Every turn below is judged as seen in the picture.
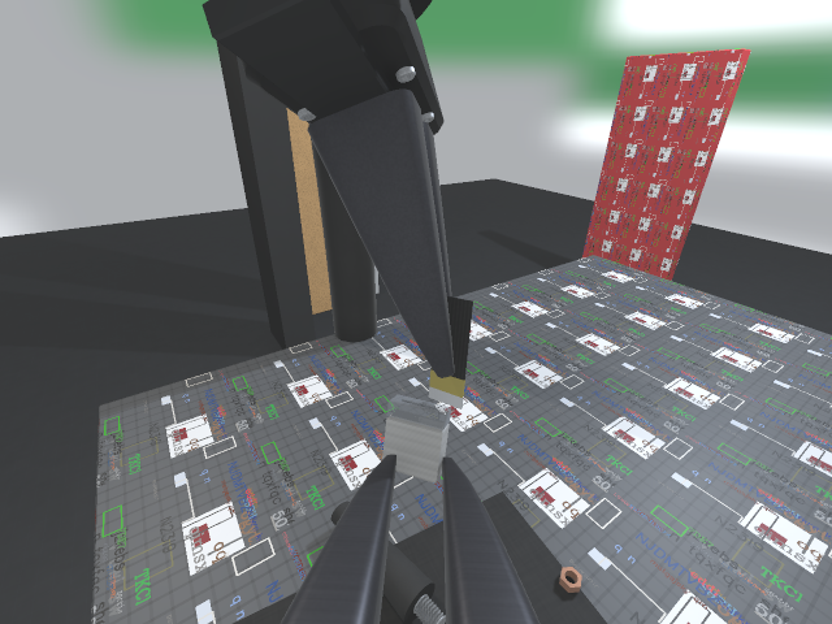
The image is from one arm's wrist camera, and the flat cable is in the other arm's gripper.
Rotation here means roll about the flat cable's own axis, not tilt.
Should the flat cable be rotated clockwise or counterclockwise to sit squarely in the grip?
Counterclockwise
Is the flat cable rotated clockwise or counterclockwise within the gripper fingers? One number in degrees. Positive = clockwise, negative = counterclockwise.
+24
